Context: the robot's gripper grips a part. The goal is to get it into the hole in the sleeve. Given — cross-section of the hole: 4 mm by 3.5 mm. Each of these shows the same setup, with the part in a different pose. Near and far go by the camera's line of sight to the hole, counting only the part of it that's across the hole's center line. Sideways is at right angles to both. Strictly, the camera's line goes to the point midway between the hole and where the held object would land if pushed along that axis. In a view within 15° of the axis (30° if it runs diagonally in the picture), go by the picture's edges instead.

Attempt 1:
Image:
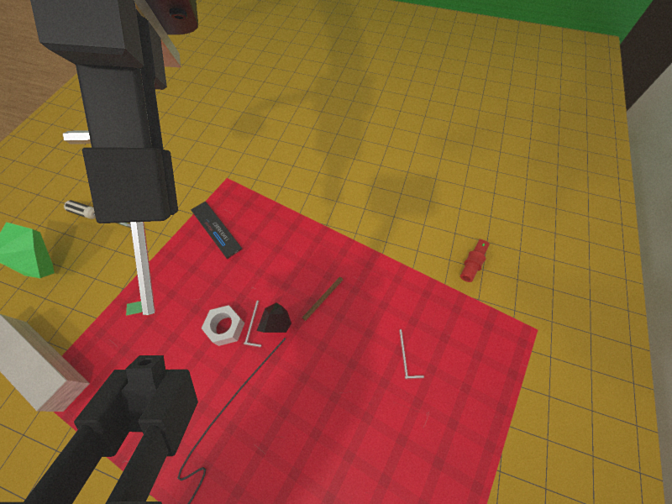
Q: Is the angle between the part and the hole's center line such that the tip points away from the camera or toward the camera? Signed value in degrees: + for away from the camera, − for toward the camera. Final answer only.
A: -2.0
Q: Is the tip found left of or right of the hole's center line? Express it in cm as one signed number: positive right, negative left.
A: 0.3
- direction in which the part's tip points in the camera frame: [0.00, 0.98, 0.21]
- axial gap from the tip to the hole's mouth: 1.7 cm

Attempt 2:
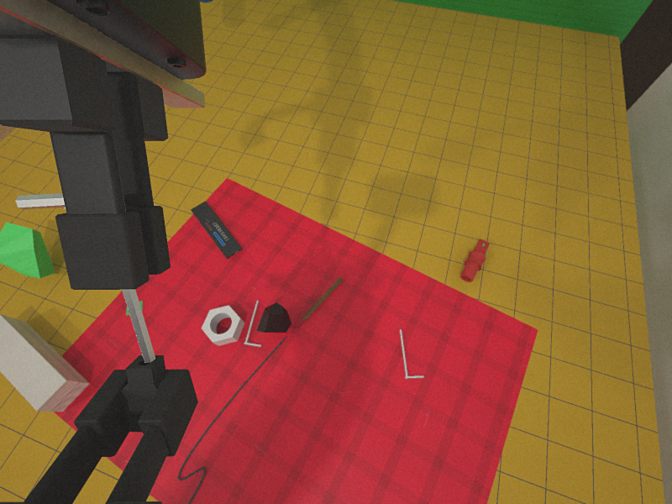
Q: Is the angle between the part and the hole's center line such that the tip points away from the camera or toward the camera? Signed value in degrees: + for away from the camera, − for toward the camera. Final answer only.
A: 5.8
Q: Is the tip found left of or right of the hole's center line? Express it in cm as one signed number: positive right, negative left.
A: 0.1
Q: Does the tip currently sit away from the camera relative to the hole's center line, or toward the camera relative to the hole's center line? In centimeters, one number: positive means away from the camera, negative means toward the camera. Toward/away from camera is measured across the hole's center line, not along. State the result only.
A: -0.1
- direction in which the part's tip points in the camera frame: [0.02, 0.93, 0.38]
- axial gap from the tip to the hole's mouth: 0.1 cm

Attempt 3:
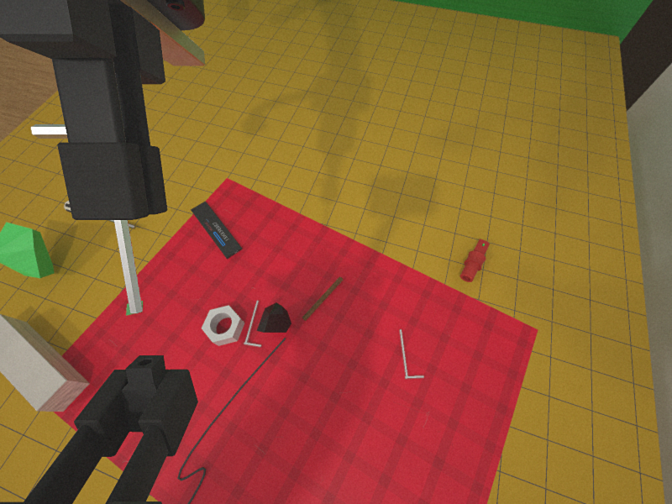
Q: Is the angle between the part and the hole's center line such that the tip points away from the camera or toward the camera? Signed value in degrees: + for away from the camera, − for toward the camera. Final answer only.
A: 0.0
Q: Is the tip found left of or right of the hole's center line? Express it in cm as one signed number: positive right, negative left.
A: 0.0
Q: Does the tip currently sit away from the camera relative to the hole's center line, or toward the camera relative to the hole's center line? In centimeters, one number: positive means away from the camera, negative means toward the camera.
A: 0.0
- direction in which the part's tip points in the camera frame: [0.00, 0.97, 0.25]
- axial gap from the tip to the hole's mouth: 1.8 cm

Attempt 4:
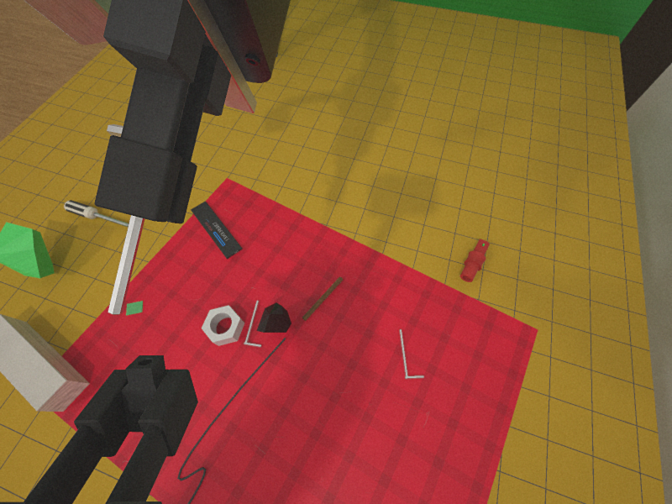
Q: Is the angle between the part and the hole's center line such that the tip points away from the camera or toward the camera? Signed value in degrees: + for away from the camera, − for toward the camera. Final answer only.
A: -1.2
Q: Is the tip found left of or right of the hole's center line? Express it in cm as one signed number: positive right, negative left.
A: -0.5
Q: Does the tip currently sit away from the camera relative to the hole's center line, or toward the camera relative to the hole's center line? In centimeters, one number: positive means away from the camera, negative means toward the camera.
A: -0.1
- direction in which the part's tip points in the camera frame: [-0.25, 0.97, 0.04]
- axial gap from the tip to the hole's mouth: 1.9 cm

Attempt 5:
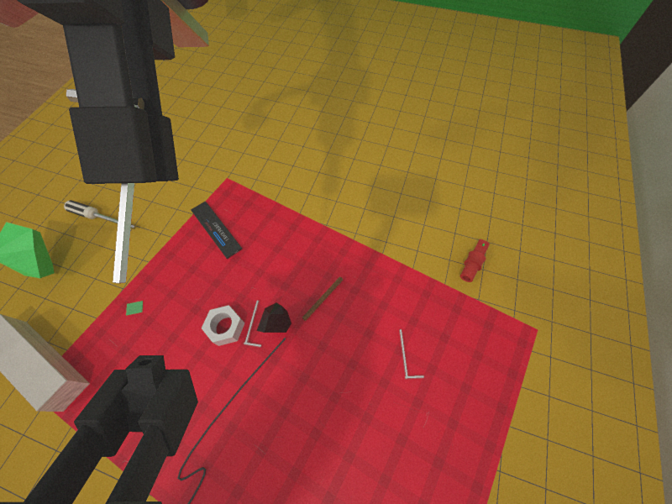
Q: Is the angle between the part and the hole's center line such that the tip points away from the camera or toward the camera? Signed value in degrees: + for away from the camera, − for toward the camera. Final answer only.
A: -5.5
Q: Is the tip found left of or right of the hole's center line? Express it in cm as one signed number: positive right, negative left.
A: -0.3
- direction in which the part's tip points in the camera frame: [-0.12, 0.99, 0.05]
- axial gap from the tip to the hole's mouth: 2.8 cm

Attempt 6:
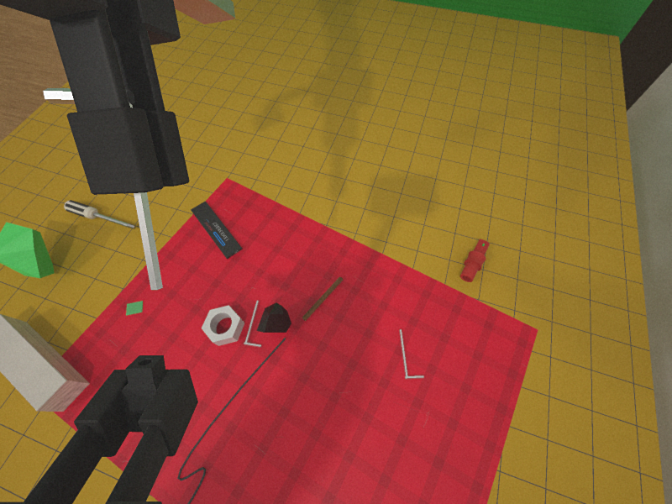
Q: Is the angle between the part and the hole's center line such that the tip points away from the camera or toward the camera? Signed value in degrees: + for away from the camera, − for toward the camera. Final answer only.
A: 3.8
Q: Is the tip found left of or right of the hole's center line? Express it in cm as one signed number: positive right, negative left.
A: 0.6
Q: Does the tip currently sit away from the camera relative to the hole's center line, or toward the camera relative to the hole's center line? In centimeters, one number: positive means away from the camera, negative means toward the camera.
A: -0.4
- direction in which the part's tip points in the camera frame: [-0.02, 0.95, 0.31]
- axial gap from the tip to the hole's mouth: 2.5 cm

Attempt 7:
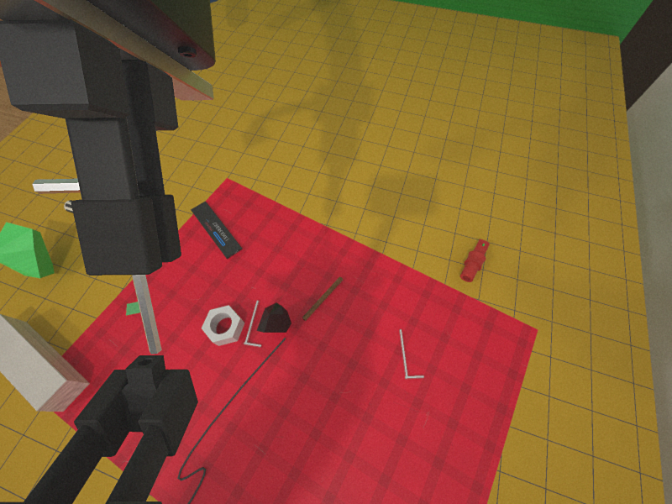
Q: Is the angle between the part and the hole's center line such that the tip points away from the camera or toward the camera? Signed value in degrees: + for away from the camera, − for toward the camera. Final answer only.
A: 4.3
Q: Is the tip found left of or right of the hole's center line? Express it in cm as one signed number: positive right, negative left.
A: 0.3
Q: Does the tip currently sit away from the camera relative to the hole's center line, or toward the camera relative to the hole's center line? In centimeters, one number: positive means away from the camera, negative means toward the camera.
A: -0.2
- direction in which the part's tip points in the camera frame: [0.00, 0.94, 0.33]
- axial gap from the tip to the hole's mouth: 0.4 cm

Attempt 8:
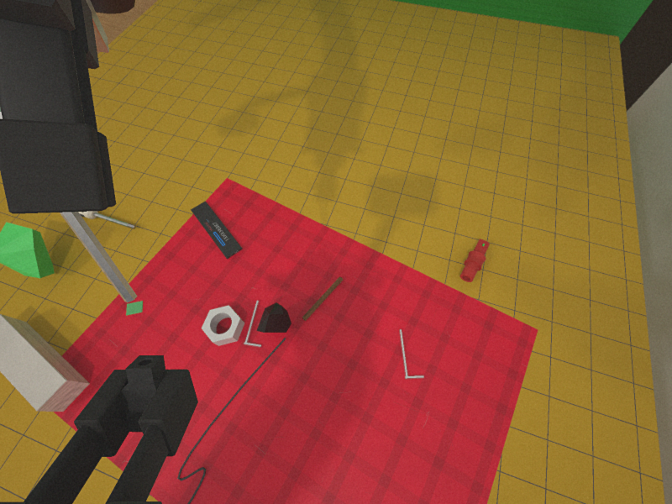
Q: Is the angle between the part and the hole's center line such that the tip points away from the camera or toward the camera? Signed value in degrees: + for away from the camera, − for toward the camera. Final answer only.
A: 7.2
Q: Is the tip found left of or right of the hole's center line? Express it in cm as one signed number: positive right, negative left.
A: -0.1
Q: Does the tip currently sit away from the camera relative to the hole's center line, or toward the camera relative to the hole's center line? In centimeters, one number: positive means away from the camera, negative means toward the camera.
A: -0.1
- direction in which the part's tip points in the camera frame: [0.22, 0.83, 0.51]
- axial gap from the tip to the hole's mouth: 2.2 cm
